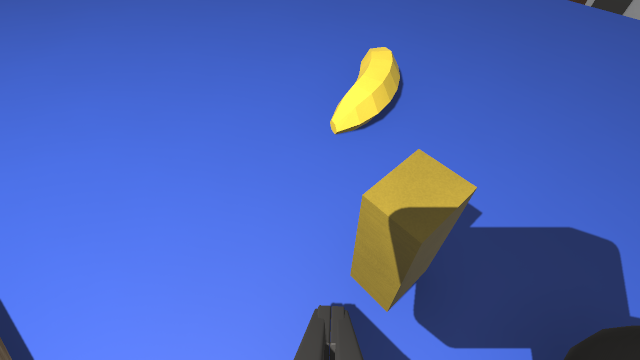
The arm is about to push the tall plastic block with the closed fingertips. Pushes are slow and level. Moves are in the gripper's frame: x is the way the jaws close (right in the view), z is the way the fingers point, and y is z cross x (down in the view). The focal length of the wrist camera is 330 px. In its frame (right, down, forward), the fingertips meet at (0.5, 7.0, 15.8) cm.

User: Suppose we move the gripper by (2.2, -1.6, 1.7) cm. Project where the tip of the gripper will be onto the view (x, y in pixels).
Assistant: (375, 281)

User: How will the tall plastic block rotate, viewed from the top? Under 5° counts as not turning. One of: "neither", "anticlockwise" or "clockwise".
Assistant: neither

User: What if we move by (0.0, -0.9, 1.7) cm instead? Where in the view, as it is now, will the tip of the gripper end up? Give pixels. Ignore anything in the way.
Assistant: (332, 290)
